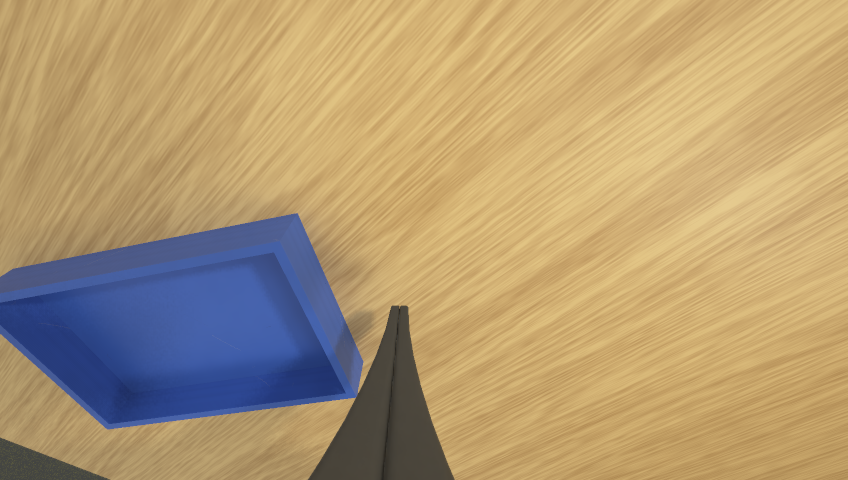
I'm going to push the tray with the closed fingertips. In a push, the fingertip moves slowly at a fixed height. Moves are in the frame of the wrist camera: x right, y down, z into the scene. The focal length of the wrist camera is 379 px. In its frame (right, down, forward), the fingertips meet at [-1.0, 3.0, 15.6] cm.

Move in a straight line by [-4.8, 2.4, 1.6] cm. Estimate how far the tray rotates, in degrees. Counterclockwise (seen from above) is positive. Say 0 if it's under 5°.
-10

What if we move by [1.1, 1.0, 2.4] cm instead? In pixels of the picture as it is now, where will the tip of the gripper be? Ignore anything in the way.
[427, 324]

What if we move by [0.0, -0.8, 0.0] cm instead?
[400, 293]

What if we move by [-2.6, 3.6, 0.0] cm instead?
[336, 401]
